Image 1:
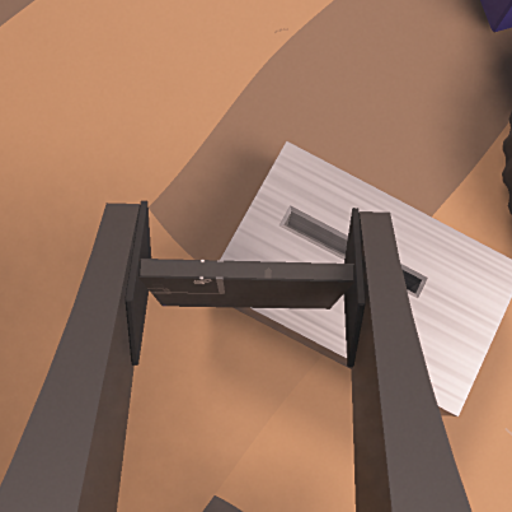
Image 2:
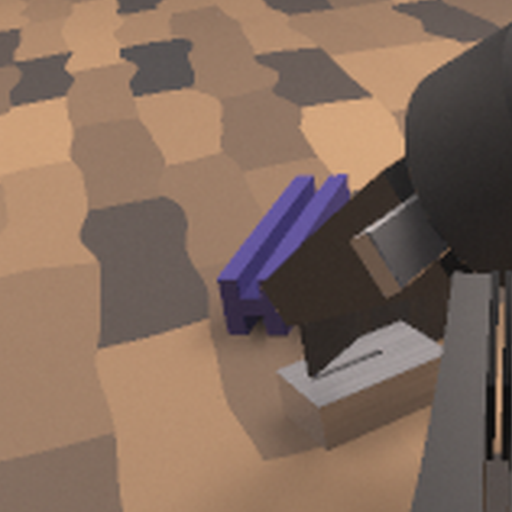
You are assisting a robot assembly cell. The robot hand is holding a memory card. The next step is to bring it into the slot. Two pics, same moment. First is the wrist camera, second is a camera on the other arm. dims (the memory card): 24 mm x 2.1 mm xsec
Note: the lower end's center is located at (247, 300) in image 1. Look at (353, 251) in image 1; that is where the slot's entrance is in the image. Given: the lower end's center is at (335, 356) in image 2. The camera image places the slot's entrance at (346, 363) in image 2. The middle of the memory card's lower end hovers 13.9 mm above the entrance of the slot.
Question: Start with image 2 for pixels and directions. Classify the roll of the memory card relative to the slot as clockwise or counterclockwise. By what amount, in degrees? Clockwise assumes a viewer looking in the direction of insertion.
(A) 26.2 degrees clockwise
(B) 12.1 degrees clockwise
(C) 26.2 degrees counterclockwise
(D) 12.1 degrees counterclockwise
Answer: C
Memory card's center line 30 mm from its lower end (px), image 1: (248, 272)
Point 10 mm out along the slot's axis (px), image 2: (342, 334)
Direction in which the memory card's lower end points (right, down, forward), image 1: [-0.16, 0.26, 0.95]

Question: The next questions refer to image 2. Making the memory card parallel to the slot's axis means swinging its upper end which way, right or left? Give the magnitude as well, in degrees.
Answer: 0.0 degrees
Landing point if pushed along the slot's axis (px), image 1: (247, 309)
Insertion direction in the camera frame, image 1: [-0.16, 0.26, 0.95]
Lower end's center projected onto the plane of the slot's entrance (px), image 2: (342, 398)
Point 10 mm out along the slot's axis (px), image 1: (361, 241)
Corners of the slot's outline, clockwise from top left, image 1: (291, 210), (423, 279), (416, 293), (284, 224)
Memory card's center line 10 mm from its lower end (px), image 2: (330, 324)

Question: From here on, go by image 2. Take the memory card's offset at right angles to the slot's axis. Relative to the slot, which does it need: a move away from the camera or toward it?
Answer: away

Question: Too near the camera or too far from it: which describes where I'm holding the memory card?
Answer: Too near the camera.
